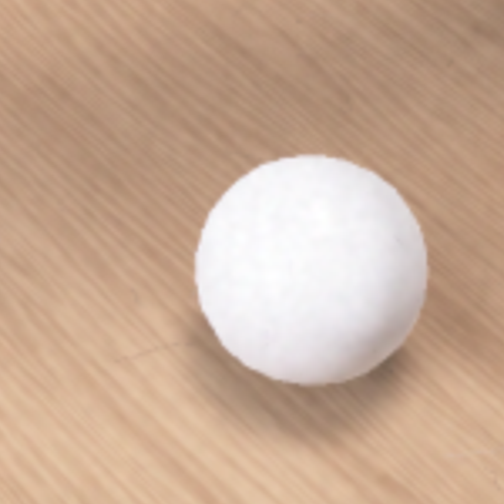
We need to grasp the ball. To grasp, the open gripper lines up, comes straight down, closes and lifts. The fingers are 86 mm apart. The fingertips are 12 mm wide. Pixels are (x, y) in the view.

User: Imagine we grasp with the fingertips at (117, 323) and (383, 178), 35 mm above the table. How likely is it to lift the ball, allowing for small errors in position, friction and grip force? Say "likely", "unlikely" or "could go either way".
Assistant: likely
